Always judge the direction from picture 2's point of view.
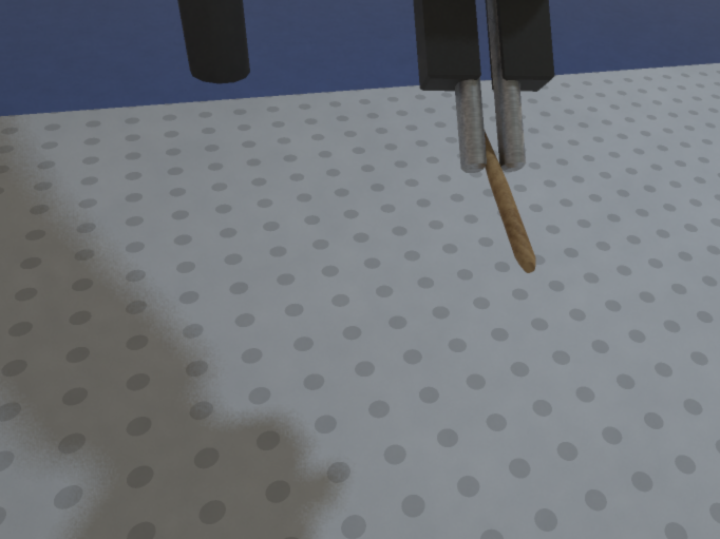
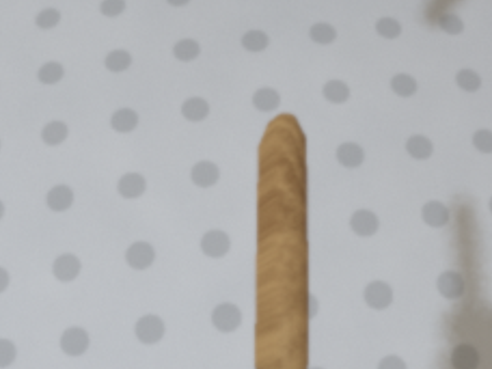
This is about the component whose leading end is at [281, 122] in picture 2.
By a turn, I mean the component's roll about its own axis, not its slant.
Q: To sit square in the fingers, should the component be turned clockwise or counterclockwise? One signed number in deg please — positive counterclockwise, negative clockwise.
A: 31
